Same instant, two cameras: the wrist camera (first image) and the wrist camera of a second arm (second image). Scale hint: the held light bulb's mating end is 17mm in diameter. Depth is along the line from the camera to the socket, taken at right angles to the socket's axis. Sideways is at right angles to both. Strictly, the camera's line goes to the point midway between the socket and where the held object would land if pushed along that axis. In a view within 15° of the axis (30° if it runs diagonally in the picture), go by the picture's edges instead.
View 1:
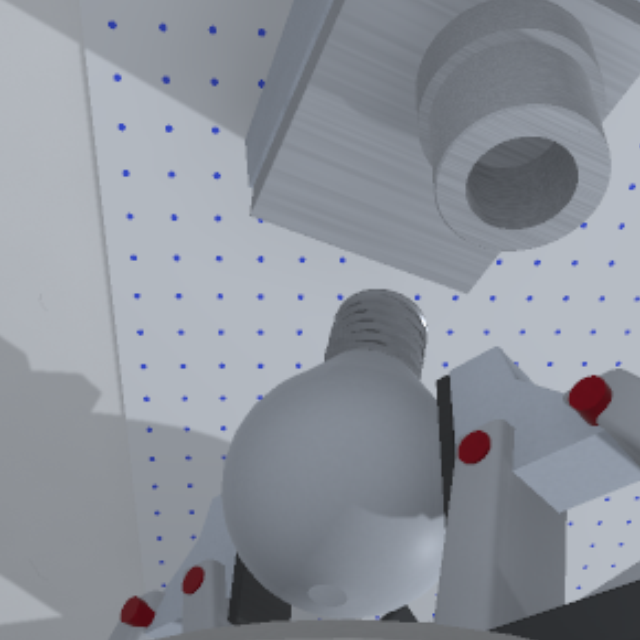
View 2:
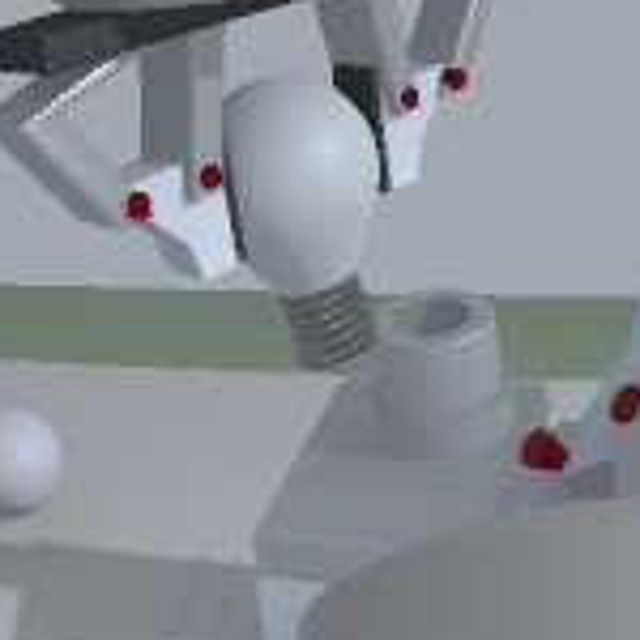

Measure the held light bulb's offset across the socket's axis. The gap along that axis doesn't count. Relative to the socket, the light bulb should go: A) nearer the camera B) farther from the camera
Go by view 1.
A
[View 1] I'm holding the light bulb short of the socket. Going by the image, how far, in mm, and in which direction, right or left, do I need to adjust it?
25 mm, right
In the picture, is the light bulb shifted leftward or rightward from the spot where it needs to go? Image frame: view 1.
It's shifted leftward.
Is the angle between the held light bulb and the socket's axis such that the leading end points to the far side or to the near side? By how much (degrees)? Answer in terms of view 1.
8 degrees to the far side
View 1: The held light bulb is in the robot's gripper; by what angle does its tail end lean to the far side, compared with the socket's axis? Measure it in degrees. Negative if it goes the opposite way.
-8
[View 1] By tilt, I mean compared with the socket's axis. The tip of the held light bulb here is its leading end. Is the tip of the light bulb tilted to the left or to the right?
The tip is tilted to the right.
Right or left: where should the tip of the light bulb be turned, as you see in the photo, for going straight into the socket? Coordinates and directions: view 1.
left
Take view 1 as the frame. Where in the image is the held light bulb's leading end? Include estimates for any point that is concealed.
(381, 324)
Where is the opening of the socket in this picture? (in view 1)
(521, 185)
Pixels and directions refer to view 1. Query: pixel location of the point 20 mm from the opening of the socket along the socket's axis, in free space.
(536, 271)
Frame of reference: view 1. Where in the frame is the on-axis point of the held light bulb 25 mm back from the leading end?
(361, 424)
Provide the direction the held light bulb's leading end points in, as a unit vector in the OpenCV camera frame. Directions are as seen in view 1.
[0.15, -0.72, 0.68]
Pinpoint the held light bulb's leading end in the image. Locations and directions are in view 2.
(341, 353)
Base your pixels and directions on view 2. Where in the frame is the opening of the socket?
(432, 316)
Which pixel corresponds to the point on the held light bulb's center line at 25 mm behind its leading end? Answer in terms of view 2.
(304, 238)
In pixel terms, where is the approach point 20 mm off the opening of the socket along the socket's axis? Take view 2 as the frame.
(422, 234)
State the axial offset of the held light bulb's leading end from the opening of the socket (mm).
8
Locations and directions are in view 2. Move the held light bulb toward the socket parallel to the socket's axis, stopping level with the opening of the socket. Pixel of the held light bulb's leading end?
(347, 387)
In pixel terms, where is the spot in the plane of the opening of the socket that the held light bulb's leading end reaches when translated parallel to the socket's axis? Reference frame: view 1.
(380, 293)
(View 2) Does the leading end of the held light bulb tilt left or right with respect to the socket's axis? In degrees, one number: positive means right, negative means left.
+8
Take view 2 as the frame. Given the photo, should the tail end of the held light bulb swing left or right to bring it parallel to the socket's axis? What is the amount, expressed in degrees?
8 degrees right
